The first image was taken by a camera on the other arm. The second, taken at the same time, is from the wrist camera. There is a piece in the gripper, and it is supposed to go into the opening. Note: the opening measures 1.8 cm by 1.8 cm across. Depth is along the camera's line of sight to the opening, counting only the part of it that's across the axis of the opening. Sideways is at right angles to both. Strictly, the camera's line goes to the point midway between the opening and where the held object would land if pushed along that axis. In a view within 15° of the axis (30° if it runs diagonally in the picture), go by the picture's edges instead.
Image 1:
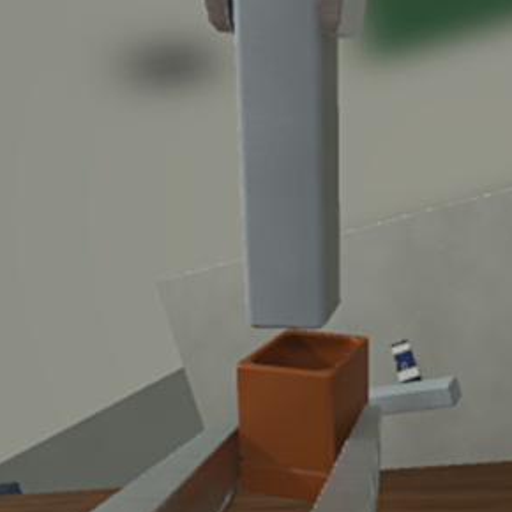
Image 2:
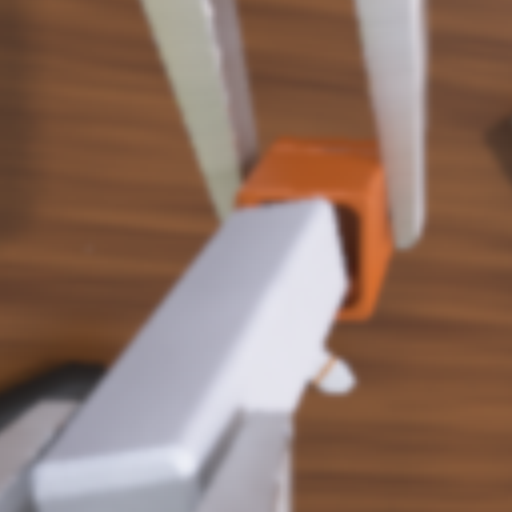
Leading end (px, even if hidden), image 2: (288, 251)
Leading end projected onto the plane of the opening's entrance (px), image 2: (301, 227)
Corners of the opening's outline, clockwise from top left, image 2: (245, 201), (359, 205), (358, 311), (246, 307)
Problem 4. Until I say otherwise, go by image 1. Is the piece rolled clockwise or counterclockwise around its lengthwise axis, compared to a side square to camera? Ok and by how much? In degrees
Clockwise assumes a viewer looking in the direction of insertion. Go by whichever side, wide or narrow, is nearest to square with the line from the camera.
17° clockwise
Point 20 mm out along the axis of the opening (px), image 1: (305, 261)
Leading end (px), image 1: (296, 316)
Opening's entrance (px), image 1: (306, 349)
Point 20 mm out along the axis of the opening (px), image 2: (274, 312)
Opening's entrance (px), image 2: (302, 256)
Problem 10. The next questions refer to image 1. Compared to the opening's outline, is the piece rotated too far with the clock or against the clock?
against
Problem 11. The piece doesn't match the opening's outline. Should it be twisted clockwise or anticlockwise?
clockwise
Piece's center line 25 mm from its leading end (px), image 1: (293, 198)
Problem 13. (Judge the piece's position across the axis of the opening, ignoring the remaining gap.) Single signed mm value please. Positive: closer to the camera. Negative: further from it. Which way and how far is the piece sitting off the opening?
4
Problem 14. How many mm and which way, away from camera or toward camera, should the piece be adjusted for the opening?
4 mm away from the camera.
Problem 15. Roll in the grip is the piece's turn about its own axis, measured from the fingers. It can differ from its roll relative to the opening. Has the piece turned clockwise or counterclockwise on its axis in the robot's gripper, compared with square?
Counterclockwise
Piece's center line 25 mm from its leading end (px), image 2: (247, 322)
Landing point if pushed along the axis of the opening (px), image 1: (296, 358)
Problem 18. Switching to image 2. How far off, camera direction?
4 mm too close to the camera.
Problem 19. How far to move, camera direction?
4 mm away from the camera.
